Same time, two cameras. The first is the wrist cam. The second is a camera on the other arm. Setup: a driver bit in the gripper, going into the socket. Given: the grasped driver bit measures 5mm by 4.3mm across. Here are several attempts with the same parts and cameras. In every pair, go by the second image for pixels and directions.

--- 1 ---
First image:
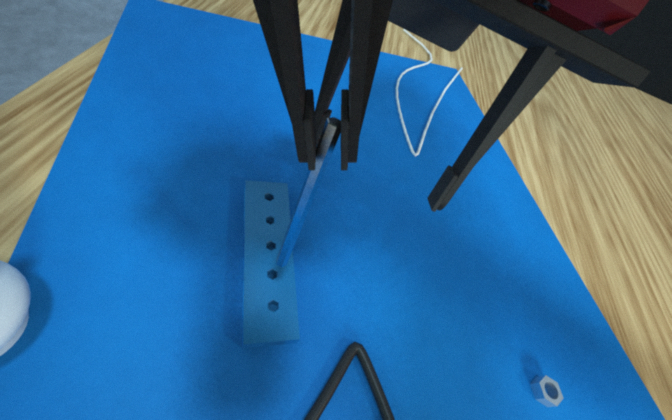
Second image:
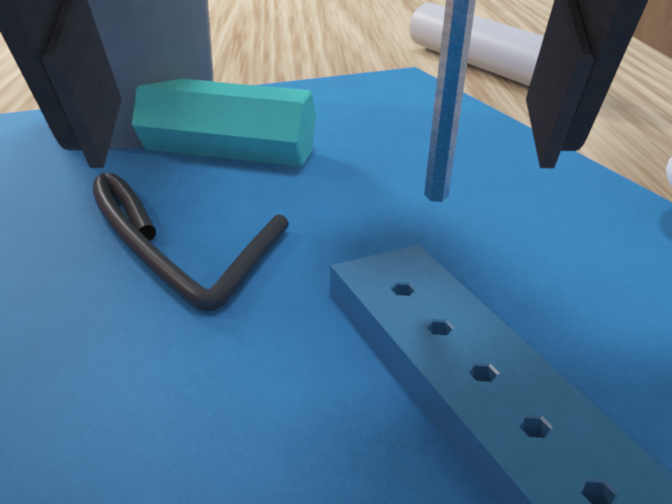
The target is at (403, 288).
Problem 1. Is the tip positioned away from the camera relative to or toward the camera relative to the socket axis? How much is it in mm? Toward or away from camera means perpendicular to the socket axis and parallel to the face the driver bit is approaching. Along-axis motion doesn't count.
toward, 7.8 mm

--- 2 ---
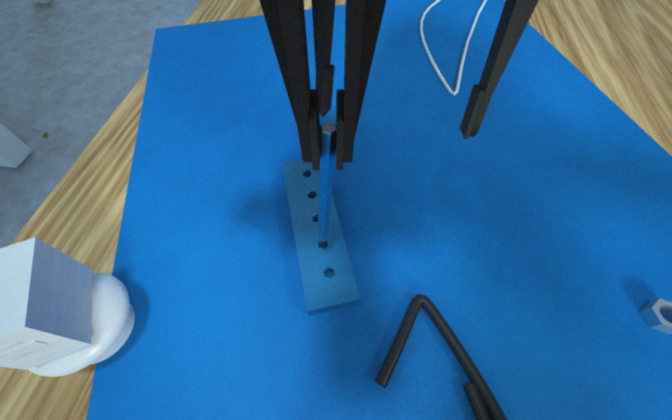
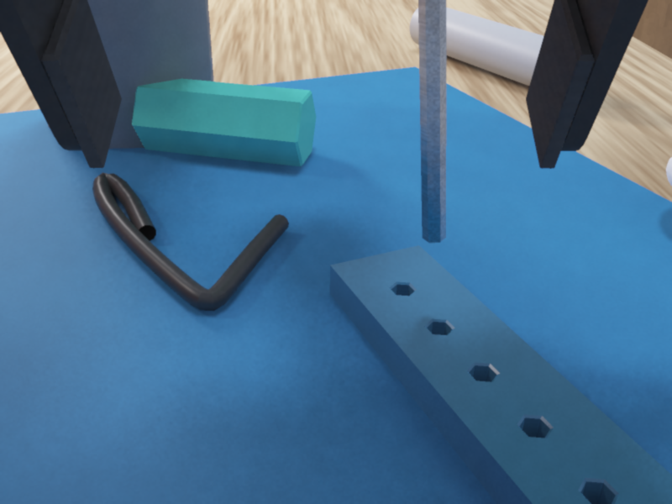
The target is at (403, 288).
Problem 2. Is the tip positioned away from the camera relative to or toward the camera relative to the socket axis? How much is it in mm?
toward, 8.3 mm

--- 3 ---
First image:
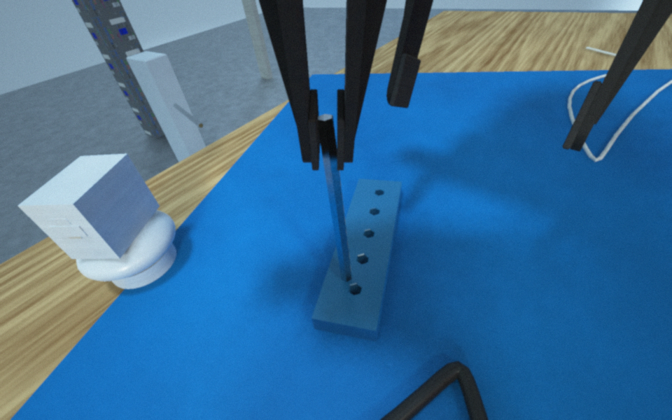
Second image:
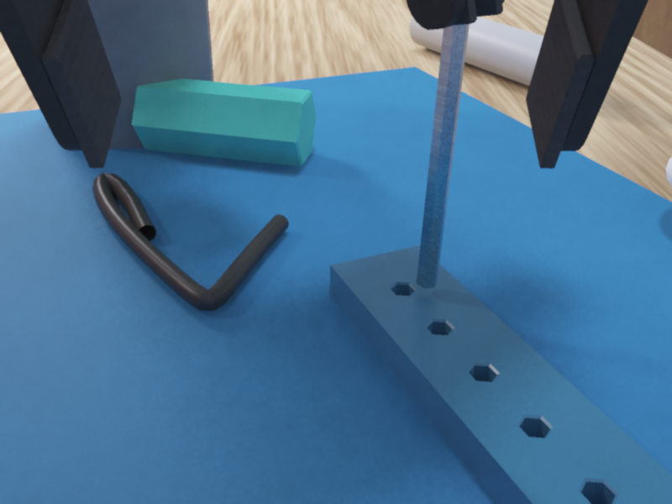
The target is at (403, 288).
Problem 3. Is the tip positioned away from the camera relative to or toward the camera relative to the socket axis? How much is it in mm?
toward, 0.5 mm
